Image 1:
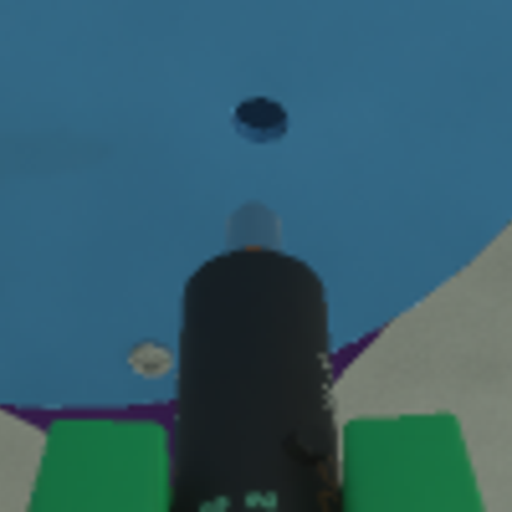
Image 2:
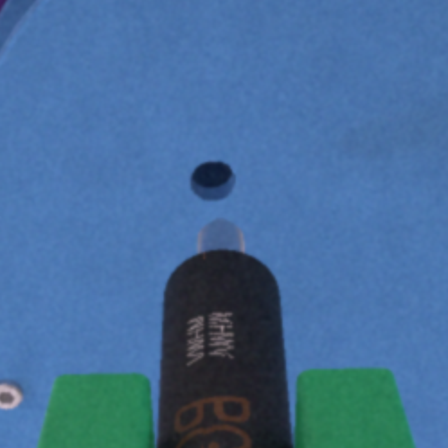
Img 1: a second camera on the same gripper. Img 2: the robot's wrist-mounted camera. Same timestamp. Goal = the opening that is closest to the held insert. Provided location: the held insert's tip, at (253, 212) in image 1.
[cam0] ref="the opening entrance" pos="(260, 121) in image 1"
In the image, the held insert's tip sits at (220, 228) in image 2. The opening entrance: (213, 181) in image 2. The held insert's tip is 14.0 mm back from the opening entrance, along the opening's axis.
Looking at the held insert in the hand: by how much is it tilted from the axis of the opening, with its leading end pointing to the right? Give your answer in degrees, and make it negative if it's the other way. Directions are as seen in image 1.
-4
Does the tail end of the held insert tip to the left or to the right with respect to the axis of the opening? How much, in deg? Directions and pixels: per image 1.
Right, 4°
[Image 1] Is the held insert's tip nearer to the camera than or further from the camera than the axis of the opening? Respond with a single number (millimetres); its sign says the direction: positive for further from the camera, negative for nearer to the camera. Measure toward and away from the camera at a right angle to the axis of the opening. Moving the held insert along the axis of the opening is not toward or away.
+2
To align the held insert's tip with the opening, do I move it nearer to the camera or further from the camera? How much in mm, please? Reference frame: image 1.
Nearer, 2 mm
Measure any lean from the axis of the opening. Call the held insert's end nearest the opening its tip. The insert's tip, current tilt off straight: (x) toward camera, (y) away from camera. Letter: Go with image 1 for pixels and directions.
x
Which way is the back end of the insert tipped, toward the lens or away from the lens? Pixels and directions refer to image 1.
Away from the lens
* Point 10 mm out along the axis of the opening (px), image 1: (254, 170)
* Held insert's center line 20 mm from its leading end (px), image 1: (254, 343)
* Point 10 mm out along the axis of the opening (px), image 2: (218, 226)
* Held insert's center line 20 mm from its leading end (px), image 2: (222, 333)
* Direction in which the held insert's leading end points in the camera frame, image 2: [0.00, -0.70, 0.72]
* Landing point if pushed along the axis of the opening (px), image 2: (212, 164)
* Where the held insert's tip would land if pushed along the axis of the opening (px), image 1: (261, 139)
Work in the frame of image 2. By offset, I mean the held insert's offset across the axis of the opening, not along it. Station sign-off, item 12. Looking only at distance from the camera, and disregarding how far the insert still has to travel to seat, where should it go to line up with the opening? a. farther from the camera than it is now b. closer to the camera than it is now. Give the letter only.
a
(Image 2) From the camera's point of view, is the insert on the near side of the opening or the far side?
The near side.
